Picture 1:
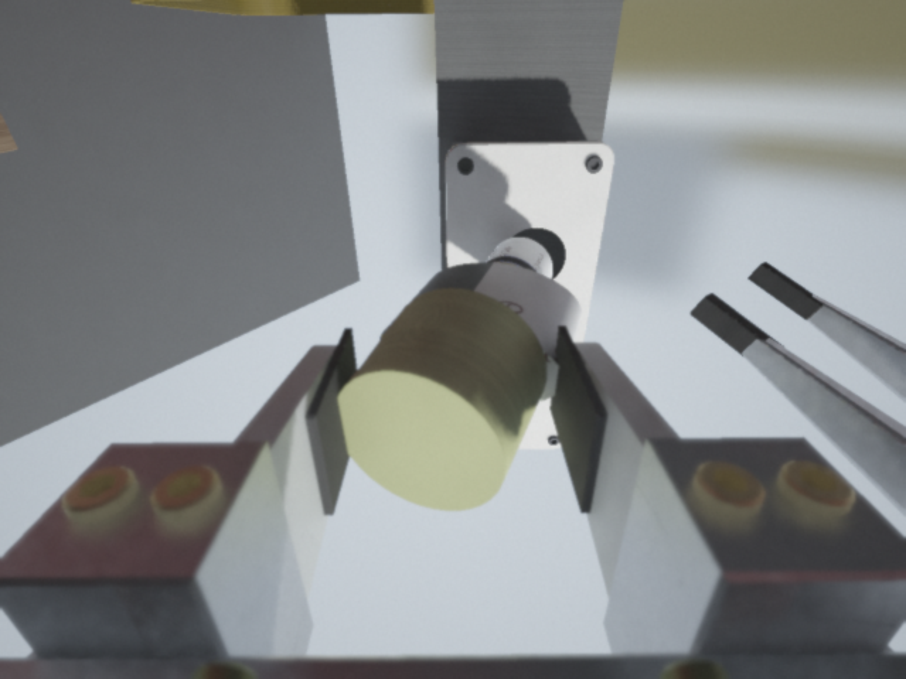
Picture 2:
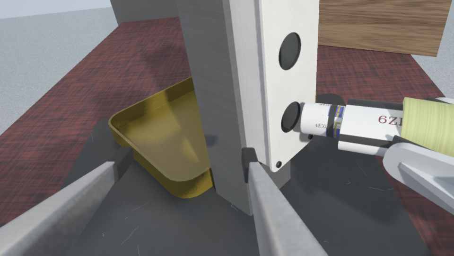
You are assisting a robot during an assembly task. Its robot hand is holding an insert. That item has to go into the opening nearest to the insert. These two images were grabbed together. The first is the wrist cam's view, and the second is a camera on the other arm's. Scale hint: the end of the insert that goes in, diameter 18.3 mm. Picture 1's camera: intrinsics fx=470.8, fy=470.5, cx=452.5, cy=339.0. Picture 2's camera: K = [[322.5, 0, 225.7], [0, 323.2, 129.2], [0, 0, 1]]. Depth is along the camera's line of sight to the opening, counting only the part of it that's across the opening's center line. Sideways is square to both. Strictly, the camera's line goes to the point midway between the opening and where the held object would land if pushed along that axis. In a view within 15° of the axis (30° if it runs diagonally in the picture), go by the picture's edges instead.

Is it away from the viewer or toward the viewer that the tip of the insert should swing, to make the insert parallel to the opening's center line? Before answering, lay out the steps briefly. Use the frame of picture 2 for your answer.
If it were straight, the insert would be seen about 63° from end-on
It's seen about 79° from end-on
Its tail end leans 79 - 63 = 16° away from the viewer, so its tip points toward the viewer
Answer: Away
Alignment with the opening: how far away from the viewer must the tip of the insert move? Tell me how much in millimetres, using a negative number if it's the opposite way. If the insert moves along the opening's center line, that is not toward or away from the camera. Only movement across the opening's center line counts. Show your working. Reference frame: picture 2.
Picture 2: tip at (304, 117), opening at (291, 117)
Picture 1: tip at (521, 266), opening at (533, 258)
Let g be the gap along the axis, d the offset away from picture 2's camera, and s the offset downward in picture 2
s ≈ -2.7 mm
In picture 2 it looks 7.2 mm out along the axis: 0.87 g + 0.49 d = 7.2
In picture 1 it looks 0.8 mm out along the axis: 0.42 g - 0.81 d - 0.41 s = 0.8
Solving: g = 6.2 mm, d = 3.6 mm
Answer: -3.6
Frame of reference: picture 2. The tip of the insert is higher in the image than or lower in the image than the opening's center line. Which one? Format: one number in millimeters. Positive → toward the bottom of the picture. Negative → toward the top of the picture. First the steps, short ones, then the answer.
Tip at (304, 117), opening at (291, 117)
Gap along the axis ≈ 6.2 mm
Pushed straight in, it lands at (295, 114)
Its miss has a component of 4.6 px toward the top of the picture
Scale that way ≈ 1.7 px/mm
Offset = 4.6 / 1.7 = 2.7 mm
Answer: -2.7
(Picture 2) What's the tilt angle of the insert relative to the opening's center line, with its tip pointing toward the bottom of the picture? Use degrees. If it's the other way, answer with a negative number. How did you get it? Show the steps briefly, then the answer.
Tip at (304, 117)
50 mm back along its center line: (399, 129)
If it were straight, that would be at (391, 150)
The difference has a component of 23.4 px toward the top of the picture
At about 2.01 px/mm, that's 23.4 / 2.01 = 11.6 mm
Its tail end leans asin(11.6 / 50) = 13° that way, so its tip points toward the bottom of the picture
Answer: 13
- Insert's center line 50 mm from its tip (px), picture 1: (464, 363)
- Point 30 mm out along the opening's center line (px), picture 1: (551, 307)
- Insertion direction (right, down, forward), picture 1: [0.00, -0.54, 0.84]
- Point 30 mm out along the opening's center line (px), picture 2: (337, 135)
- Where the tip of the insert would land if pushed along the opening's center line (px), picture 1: (518, 258)
